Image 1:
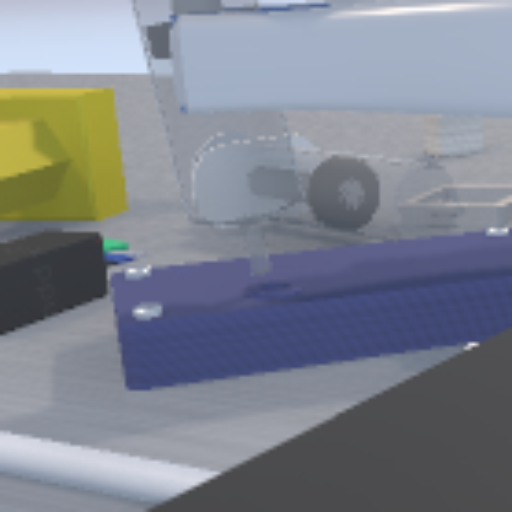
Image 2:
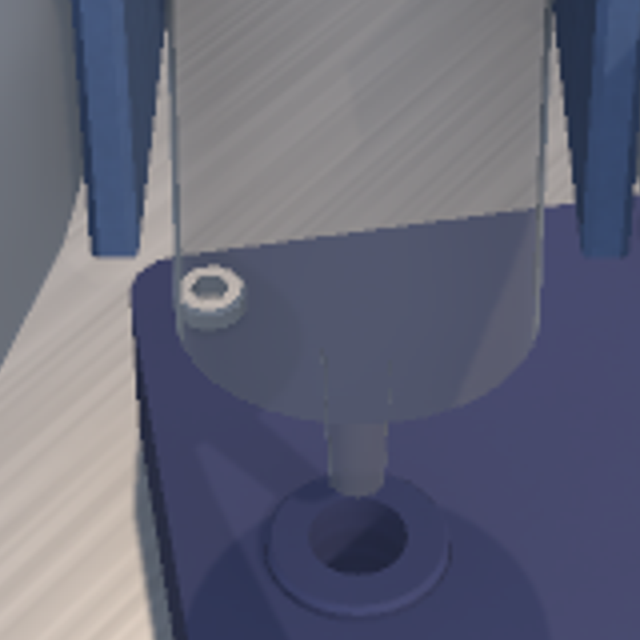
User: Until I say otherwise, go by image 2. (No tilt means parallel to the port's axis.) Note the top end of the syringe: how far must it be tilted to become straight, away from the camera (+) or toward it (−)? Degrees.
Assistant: -8°
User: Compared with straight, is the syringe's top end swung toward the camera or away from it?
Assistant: The top end is swung away from the camera.
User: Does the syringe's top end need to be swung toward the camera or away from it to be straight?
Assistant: The top end needs to be swung toward the camera.
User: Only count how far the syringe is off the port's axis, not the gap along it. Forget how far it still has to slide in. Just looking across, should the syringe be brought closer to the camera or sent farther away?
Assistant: closer
